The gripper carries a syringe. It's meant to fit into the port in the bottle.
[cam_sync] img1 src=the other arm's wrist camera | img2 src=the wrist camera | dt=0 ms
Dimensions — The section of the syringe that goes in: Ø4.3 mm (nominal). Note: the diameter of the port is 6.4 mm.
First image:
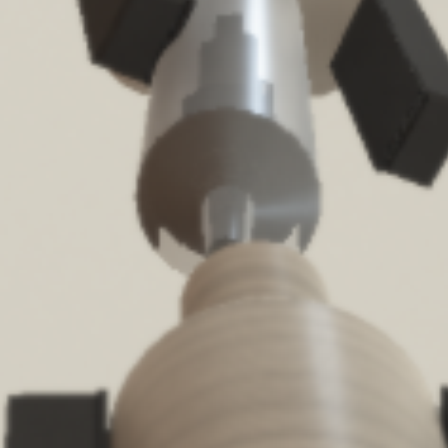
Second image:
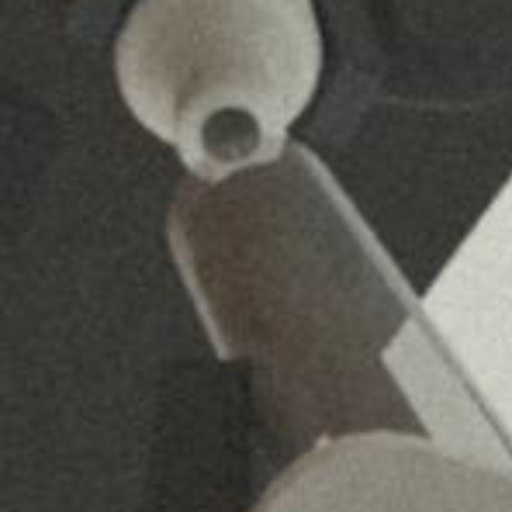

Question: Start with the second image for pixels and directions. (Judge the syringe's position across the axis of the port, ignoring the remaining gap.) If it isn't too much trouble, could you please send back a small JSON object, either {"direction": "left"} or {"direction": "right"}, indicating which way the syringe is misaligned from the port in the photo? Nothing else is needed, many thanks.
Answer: {"direction": "left"}

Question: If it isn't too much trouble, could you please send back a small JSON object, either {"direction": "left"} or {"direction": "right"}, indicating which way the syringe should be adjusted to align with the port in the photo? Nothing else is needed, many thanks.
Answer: {"direction": "right"}

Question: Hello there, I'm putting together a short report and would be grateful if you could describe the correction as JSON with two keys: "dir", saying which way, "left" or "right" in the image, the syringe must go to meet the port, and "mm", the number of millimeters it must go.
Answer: {"dir": "right", "mm": 1.3}

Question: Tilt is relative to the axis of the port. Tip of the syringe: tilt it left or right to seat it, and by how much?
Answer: Right by 9°

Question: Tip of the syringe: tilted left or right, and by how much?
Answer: Left by 9°

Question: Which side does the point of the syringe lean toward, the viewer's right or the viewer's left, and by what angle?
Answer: The viewer's left, 9°

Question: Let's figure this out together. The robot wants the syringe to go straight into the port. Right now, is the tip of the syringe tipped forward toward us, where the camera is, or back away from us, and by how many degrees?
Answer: Back away from us, 6 degrees.

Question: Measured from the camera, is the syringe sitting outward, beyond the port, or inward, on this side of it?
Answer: Inward

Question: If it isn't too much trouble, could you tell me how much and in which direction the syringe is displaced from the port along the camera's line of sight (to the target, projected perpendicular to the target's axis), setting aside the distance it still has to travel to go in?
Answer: 1.1 mm toward the camera
